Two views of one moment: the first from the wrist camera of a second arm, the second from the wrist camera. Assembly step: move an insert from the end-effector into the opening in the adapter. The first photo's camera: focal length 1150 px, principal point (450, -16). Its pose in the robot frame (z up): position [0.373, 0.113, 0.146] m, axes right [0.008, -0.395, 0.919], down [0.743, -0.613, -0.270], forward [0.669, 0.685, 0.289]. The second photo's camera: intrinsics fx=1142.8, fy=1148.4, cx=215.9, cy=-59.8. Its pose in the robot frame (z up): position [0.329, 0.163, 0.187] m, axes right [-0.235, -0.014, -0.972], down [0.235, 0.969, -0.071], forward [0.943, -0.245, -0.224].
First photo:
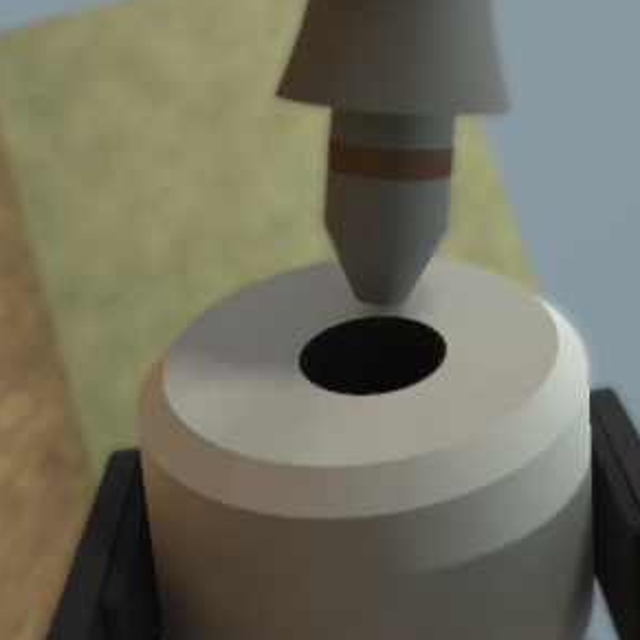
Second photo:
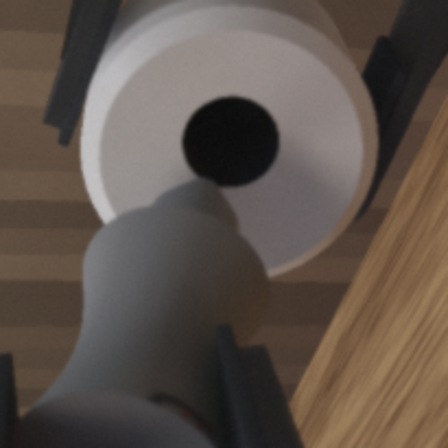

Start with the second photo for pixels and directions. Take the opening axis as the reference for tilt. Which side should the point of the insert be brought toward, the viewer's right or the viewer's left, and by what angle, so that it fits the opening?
The viewer's left, 13.1°
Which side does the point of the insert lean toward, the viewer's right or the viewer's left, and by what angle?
The viewer's right, 13.1°
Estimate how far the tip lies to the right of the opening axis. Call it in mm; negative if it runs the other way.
-3.5
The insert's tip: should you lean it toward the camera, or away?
away
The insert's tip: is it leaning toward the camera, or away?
toward
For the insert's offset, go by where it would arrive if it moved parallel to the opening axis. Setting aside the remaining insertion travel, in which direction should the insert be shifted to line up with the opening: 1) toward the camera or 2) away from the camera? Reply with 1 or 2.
1
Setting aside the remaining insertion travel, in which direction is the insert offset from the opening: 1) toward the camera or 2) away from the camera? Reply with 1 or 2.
2
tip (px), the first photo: (380, 298)
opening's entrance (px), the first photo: (372, 353)
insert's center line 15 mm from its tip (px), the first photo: (394, 96)
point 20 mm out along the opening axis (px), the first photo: (352, 77)
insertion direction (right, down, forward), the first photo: [0.05, 0.97, 0.22]
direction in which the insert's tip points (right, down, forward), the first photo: [-0.07, 1.00, -0.01]
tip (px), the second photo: (202, 193)
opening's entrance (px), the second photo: (230, 142)
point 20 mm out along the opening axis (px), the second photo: (245, 236)
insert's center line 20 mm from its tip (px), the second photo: (163, 325)
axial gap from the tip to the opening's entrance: 1.0 mm
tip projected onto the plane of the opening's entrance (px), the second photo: (202, 189)
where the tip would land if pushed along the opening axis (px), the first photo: (381, 310)
